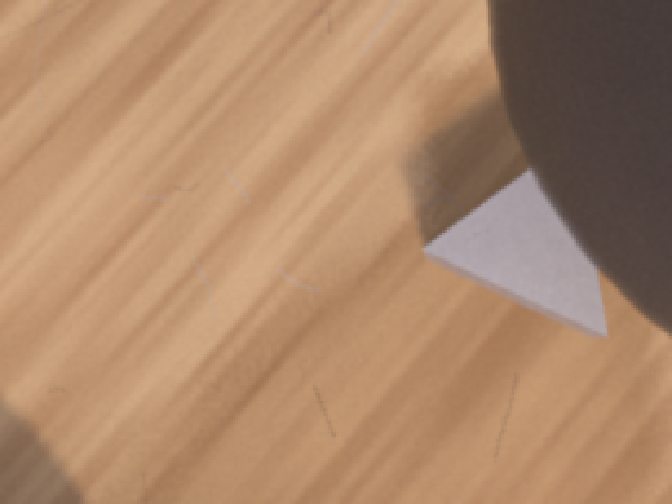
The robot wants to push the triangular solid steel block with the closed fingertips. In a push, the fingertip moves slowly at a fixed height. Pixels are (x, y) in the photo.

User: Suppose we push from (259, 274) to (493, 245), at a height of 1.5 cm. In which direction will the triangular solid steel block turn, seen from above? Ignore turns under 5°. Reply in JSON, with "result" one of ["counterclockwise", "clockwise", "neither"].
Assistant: {"result": "neither"}
